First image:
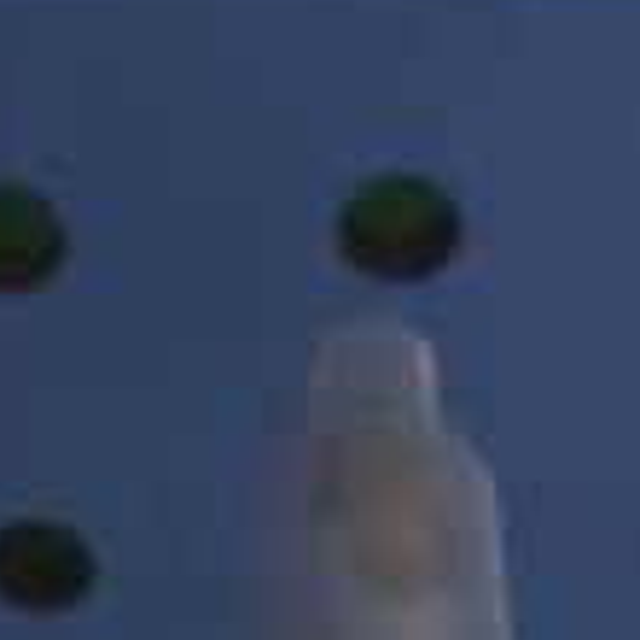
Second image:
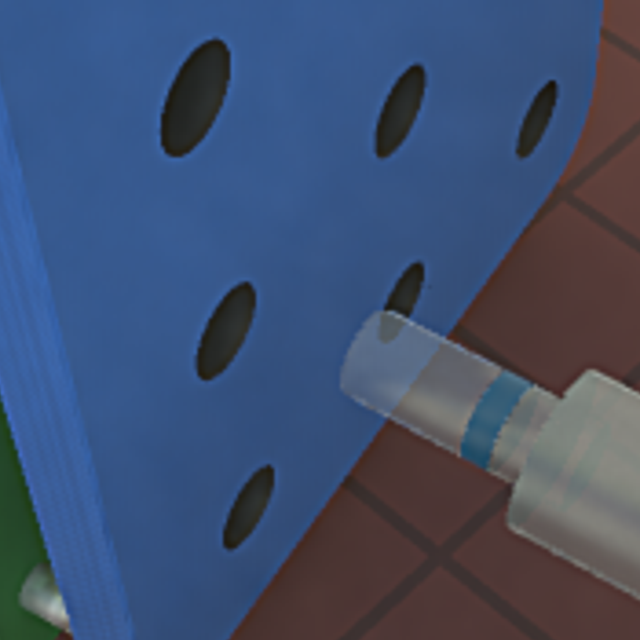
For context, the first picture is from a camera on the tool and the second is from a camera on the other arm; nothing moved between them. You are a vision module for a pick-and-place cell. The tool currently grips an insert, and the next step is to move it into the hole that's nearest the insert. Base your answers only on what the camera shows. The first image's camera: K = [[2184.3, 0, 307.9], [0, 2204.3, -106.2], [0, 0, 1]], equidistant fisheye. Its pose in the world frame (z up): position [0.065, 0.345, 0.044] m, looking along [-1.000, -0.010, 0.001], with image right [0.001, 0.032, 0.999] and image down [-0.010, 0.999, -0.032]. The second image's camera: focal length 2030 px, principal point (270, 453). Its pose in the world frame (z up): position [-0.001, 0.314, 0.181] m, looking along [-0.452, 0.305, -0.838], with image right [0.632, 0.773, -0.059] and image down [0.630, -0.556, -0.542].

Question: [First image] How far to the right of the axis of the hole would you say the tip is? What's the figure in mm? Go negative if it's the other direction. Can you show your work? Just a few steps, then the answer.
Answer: Tip at (373, 369), hole at (399, 229)
Gap along the axis ≈ 9.6 mm
Pushed straight in, it lands at (368, 300)
Its miss has a component of 37.2 px to the left
Scale that way ≈ 14.54 px/mm
Offset = 37.2 / 14.54 = 2.6 mm
Answer: -2.6
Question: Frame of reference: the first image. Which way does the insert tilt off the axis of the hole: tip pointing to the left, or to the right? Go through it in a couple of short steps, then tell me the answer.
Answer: Tip at (373, 369)
20 mm back along its center line: (376, 535)
If it were straight, that would be at (386, 541)
The difference has a component of 9.8 px to the left
At about 17.5 px/mm, that's 9.8 / 17.5 = 0.6 mm
Its back end leans asin(0.6 / 20) = 2° that way, so its tip points to the right
Answer: right
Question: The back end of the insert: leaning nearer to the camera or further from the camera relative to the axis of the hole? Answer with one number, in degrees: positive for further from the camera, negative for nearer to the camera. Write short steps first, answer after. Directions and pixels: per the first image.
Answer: Tip at (373, 369)
20 mm back along its center line: (376, 535)
If it were straight, that would be at (386, 541)
The difference has a component of 7.1 px nearer to the camera
At about 14.4 px/mm, that's 7.1 / 14.4 = 0.5 mm
Its back end leans asin(0.5 / 20) = 1° that way, so its tip points further from the camera
Answer: -1
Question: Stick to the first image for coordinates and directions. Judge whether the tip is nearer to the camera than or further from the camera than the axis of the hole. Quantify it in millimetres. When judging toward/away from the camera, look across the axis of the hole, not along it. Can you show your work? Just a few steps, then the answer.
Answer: The first image: tip at (373, 369), hole at (399, 229)
The second image: tip at (364, 350), hole at (226, 332)
Let g be the gap along the axis, d the offset away from the first image's camera, and s the offset to the right in the first image
s ≈ -2.6 mm
In the first image it looks 8.9 mm out along the axis: 0.44 g + 0.9 d + 0.02 s = 8.9
In the second image it looks 10.6 mm out along the axis: 0.93 g + 0.17 d - 0.34 s = 10.6
Solving: g = 9.5 mm, d = 5.3 mm
Answer: further, 5.3 mm
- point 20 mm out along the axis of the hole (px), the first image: (415, 376)
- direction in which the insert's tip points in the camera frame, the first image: [0.02, -0.28, 0.96]
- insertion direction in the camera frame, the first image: [-0.01, -0.30, 0.95]
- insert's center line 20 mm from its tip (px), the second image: (582, 465)
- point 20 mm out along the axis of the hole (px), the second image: (443, 438)
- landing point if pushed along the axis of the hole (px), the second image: (264, 302)
